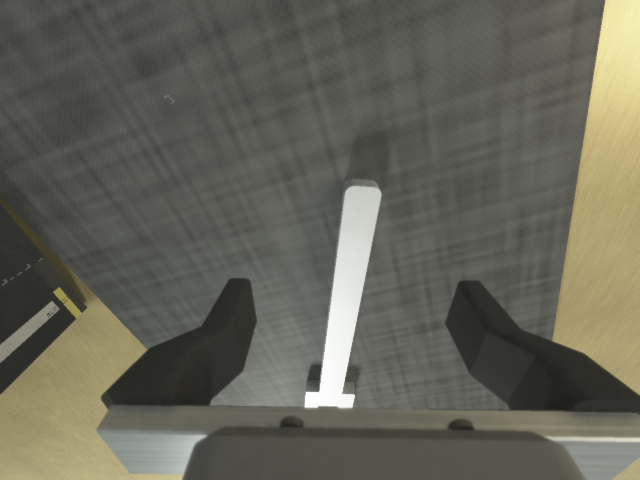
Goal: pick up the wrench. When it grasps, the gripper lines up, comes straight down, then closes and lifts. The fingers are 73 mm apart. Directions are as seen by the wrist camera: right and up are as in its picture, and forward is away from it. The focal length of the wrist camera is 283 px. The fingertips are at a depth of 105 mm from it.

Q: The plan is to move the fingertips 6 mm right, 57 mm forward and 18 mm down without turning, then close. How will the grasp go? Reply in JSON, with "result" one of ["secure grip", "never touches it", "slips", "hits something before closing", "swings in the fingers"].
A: {"result": "secure grip"}

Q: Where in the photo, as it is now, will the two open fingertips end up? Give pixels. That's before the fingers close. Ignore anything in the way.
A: [287, 312] and [414, 313]

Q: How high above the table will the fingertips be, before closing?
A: 6 mm

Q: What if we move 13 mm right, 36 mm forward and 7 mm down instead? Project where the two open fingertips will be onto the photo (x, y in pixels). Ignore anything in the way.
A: [297, 300] and [444, 301]

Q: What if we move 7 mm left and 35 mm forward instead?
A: [255, 286] and [404, 288]

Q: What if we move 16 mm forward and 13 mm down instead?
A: [262, 323] and [434, 325]
